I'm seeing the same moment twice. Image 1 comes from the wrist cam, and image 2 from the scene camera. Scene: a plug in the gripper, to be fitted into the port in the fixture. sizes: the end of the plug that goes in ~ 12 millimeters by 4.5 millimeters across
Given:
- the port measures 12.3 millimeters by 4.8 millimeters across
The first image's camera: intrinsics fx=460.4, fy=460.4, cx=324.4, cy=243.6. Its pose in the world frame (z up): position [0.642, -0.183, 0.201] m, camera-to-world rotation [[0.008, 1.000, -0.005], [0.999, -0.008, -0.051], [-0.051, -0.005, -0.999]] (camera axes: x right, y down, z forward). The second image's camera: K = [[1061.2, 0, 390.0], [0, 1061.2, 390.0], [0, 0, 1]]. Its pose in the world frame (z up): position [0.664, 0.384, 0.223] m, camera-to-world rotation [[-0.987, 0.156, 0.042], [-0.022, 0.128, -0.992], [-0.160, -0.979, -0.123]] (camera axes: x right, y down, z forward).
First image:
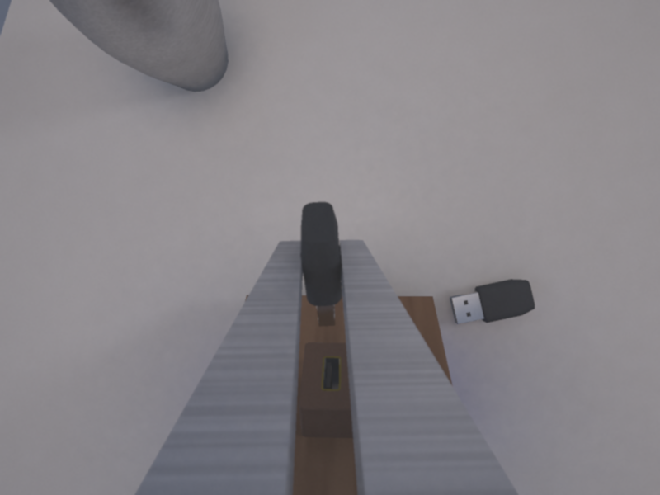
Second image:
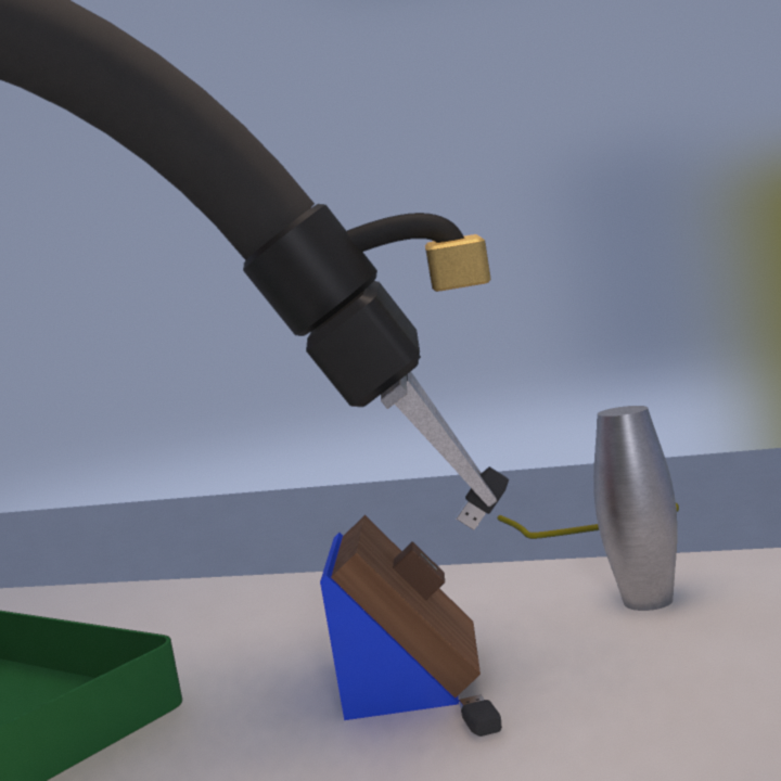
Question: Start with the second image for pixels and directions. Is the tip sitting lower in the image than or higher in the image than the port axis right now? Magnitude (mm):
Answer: 1.3 mm higher
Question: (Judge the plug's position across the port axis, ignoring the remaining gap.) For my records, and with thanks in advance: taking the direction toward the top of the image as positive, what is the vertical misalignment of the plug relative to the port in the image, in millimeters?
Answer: +1.3 mm
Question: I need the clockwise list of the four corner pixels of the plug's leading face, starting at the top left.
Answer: (455,517), (473,528), (474,530), (456,519)
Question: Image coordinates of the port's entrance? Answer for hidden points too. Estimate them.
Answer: (428,561)
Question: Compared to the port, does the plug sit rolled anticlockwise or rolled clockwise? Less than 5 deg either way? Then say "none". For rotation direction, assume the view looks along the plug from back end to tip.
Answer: none
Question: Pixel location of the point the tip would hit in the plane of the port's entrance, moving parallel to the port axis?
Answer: (427,559)
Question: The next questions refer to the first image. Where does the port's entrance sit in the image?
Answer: (331,373)
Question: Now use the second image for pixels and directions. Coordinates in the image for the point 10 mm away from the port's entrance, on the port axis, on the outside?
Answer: (441,549)
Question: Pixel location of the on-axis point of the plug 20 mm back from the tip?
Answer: (484,494)
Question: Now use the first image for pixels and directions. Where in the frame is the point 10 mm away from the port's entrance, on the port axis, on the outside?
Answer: (330,351)
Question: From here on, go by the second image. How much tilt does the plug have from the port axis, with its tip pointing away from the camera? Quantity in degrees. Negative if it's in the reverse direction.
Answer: 1.2
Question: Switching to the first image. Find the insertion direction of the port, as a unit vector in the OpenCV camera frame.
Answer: [0.03, 0.81, 0.58]
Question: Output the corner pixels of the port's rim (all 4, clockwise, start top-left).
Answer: (324,357), (339,358), (338,389), (323,389)
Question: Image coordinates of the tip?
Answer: (326,308)
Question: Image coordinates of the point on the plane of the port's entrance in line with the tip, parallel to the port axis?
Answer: (329,375)
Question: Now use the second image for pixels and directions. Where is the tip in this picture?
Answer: (464,523)
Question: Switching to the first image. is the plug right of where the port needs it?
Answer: no
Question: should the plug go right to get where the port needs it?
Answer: yes
